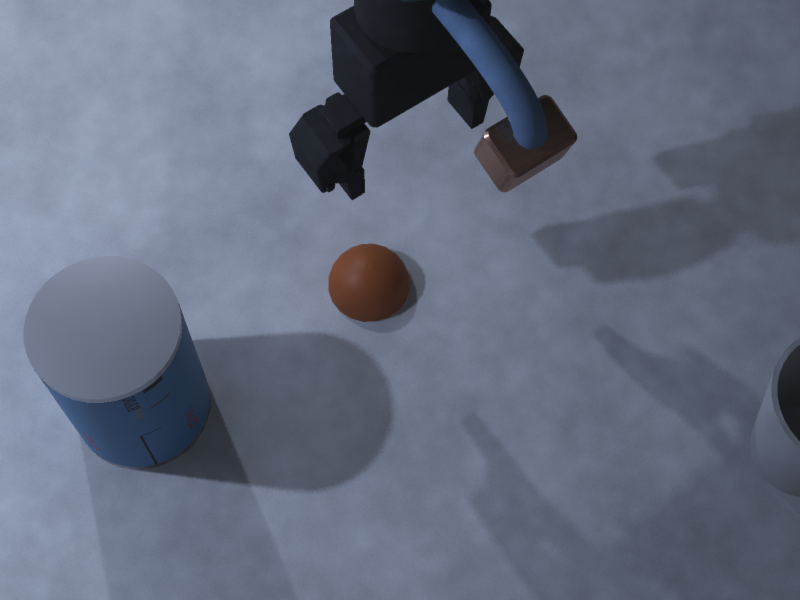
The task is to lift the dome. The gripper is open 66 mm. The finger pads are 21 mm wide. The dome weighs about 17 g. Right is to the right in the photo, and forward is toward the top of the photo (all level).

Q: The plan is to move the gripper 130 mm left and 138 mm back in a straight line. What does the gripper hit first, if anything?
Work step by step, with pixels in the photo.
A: Path of the gripper's tip: (407, 145) to (126, 398)
Height above the table: 107 mm to 107 mm
After 102 mm, a finger hits the can at (177, 300).
Answer: The can
